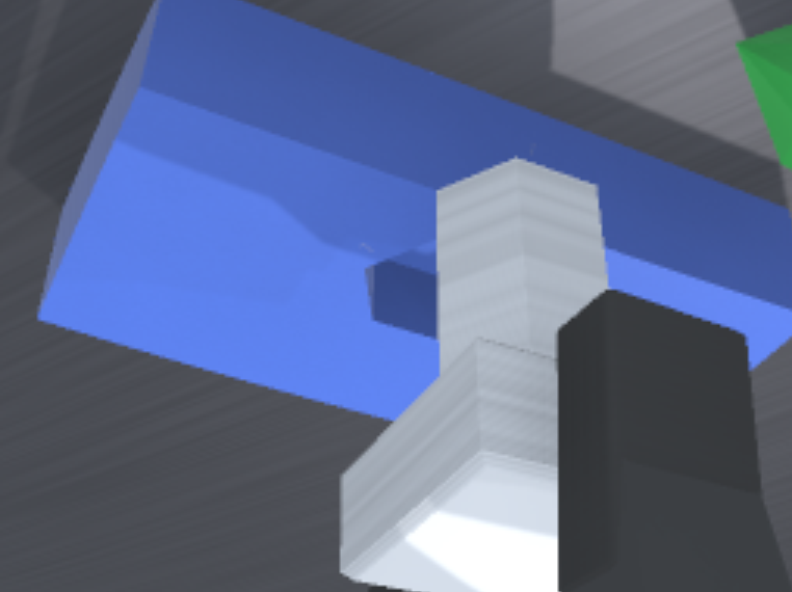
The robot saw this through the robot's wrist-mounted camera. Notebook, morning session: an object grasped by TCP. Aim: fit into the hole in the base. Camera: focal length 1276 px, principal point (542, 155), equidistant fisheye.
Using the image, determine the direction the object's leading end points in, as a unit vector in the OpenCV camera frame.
[-0.07, -0.74, 0.66]
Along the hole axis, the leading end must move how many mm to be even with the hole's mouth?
0.4 mm
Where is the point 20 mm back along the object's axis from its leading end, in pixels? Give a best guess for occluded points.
(527, 378)
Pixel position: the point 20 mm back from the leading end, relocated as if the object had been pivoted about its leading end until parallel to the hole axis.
(524, 376)
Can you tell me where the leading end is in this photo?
(515, 217)
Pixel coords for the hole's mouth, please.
(443, 293)
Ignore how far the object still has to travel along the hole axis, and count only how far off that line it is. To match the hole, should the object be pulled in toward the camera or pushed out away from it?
Pushed out
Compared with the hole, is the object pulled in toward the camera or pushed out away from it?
Pulled in
